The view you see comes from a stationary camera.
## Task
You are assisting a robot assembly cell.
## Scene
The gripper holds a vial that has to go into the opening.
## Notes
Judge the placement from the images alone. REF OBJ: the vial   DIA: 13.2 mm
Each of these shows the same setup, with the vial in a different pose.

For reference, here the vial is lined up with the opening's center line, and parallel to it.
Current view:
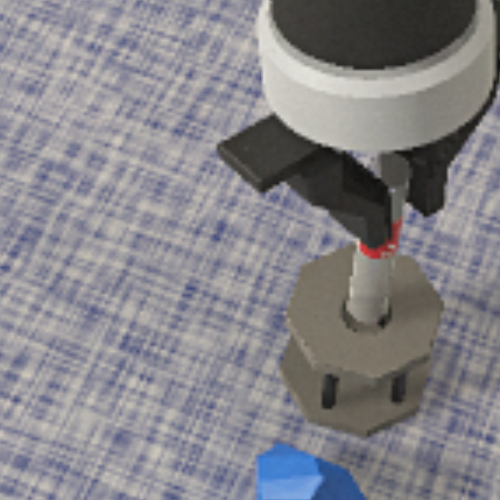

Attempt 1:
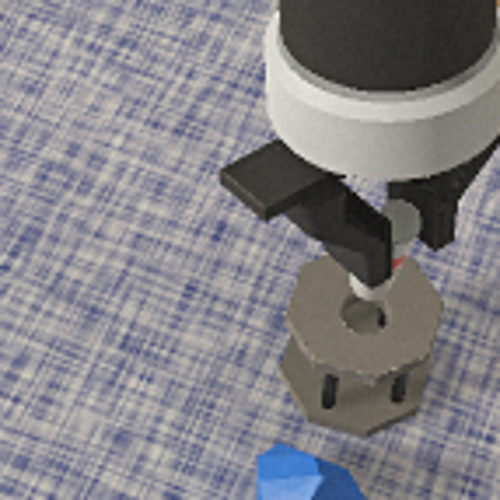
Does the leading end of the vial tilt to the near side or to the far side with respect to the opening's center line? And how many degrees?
Far side, 20°
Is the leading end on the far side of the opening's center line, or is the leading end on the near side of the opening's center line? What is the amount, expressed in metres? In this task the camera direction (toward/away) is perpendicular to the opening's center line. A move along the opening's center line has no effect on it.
Near side, 0.003 m
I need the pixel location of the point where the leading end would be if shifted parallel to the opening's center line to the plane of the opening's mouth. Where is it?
(364, 318)

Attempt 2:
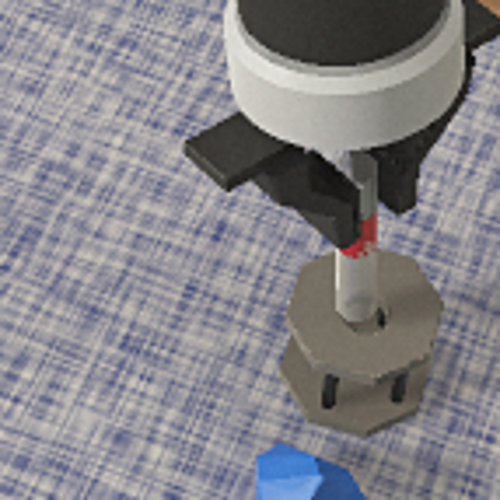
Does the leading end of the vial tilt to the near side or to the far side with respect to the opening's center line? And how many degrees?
Far side, 1°
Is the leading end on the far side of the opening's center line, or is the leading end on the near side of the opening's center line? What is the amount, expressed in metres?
Near side, 0.004 m
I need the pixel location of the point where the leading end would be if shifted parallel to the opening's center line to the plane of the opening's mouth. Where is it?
(354, 319)

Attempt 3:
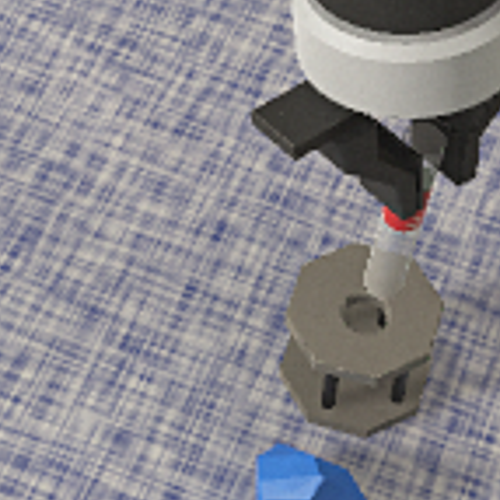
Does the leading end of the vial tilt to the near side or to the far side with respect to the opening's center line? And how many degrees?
Near side, 2°
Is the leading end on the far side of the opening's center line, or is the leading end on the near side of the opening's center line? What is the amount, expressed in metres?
Far side, 0.005 m
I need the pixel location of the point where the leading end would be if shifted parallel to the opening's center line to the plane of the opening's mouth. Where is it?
(379, 303)

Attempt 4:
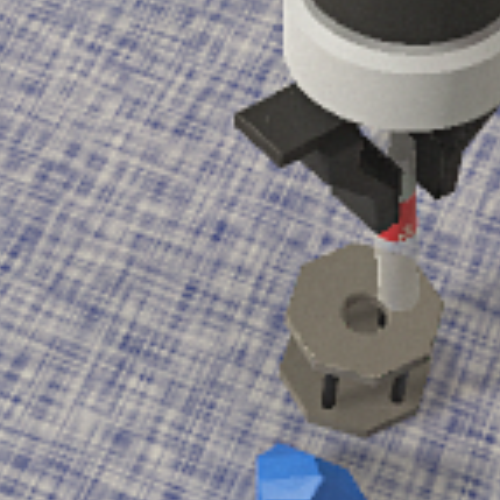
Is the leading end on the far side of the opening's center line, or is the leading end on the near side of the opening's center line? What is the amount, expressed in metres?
Near side, 0.009 m
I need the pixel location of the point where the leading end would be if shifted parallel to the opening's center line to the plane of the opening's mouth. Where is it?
(391, 340)

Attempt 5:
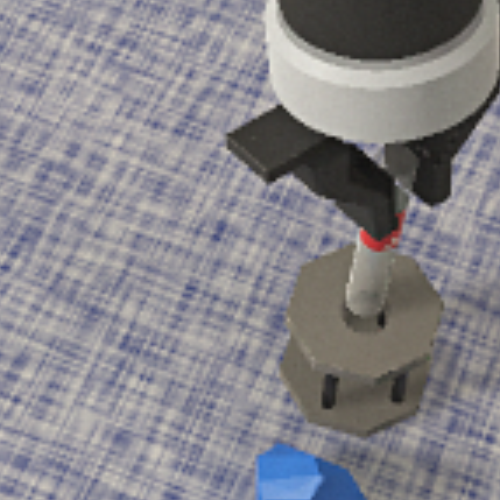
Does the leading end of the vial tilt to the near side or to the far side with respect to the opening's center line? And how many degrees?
Near side, 2°
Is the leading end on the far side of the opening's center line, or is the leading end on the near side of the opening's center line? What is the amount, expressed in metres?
Far side, 0.004 m
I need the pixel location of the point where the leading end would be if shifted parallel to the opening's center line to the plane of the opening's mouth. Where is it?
(364, 303)

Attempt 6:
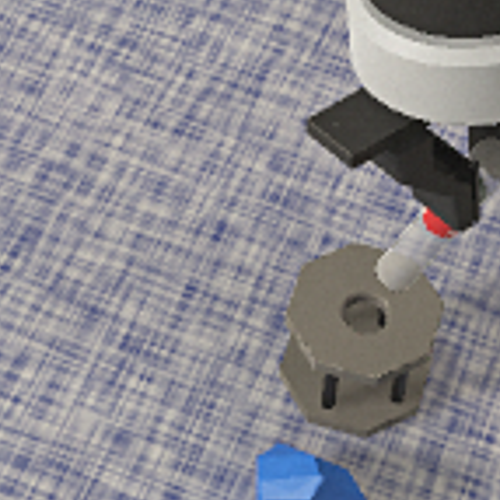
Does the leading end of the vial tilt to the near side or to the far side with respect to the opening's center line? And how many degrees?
Far side, 3°
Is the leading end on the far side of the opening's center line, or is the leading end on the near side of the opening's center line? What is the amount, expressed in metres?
Near side, 0.001 m
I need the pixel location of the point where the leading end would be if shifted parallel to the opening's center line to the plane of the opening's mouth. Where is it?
(385, 319)

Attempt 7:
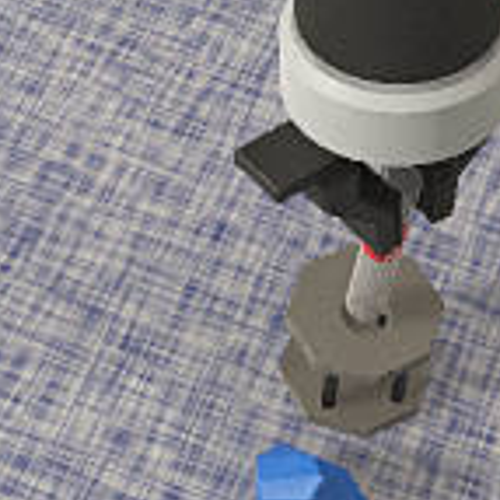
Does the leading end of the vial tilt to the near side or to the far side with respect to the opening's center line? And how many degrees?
Far side, 2°
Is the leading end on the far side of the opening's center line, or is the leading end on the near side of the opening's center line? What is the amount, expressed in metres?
Near side, 0.002 m
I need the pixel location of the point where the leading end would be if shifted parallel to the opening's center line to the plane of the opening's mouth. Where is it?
(363, 316)
